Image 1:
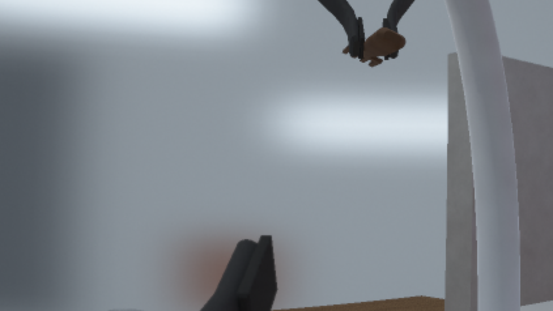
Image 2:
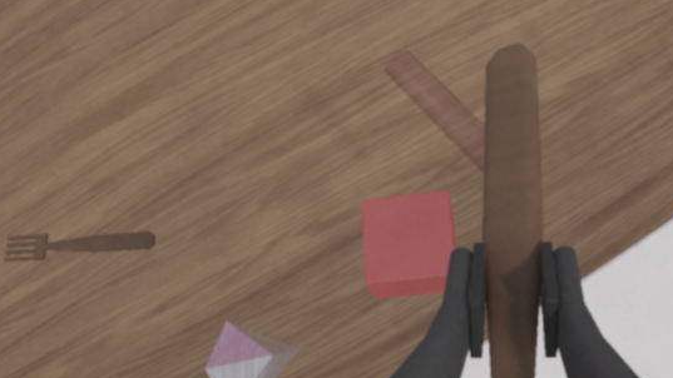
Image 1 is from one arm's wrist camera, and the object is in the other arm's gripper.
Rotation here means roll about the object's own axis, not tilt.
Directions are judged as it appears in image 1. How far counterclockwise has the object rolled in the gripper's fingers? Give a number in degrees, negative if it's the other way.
-24
